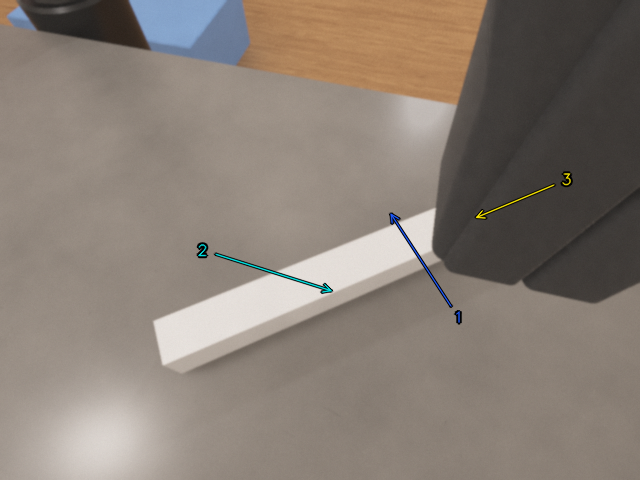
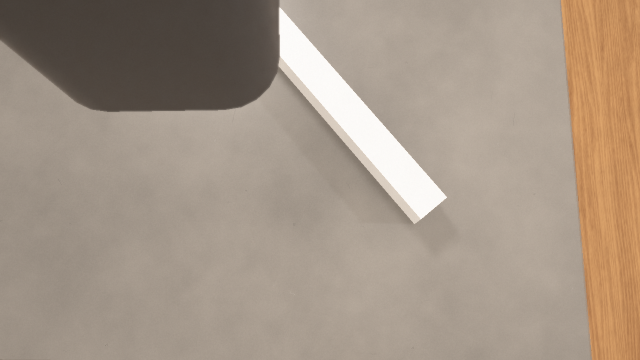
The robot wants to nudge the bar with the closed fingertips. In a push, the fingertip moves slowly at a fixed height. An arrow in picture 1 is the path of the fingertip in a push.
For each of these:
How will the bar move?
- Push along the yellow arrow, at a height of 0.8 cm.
It slides along with almost no turn.
